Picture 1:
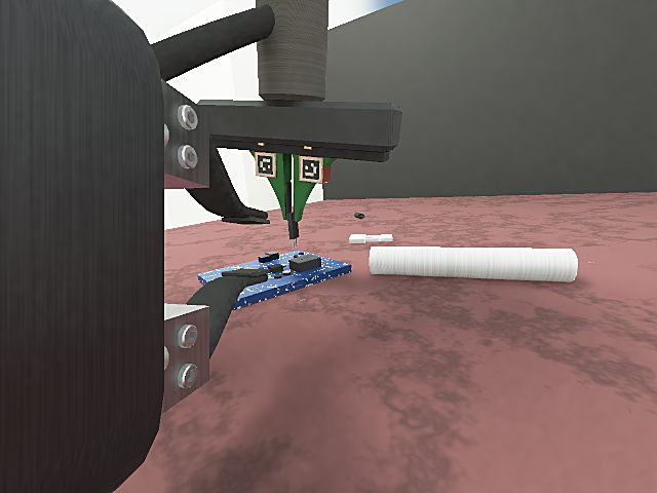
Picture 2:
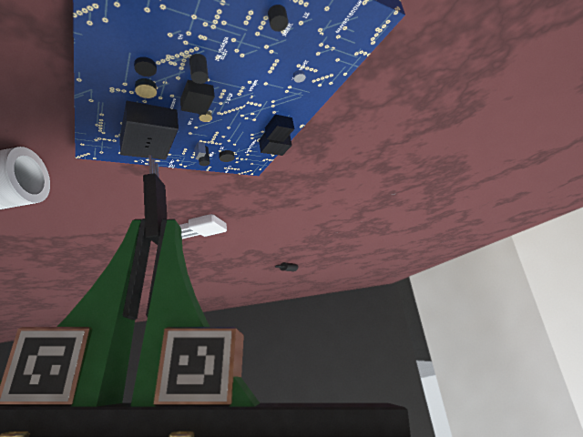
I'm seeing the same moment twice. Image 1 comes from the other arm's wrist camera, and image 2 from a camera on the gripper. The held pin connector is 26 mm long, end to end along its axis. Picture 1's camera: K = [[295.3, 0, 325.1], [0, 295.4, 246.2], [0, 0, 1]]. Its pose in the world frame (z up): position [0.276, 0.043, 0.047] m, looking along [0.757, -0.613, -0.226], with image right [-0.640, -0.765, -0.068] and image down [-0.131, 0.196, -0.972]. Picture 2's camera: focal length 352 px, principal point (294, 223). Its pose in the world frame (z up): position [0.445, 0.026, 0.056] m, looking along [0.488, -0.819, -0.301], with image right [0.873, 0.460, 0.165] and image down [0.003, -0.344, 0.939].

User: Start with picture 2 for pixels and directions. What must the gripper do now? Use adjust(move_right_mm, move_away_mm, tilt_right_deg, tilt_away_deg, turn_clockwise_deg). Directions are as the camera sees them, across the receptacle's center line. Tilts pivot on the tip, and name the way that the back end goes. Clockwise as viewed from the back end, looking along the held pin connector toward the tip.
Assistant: adjust(-1.3, 7.4, 0, 0, 29)
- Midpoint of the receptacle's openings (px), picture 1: (304, 258)
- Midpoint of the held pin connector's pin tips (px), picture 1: (295, 247)
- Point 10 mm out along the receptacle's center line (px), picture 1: (303, 245)
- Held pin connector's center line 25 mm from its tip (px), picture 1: (292, 214)
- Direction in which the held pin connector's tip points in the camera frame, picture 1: [0.07, 0.97, 0.23]
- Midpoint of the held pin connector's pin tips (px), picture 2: (153, 159)
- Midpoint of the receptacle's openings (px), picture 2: (148, 143)
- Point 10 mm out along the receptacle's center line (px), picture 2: (149, 169)
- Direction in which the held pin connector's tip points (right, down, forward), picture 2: [-0.17, -0.94, 0.30]
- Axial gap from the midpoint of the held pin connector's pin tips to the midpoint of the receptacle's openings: 10 mm
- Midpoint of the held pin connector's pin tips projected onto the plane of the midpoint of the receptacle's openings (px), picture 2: (152, 130)
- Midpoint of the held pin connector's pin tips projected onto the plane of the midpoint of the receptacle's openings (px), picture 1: (296, 260)
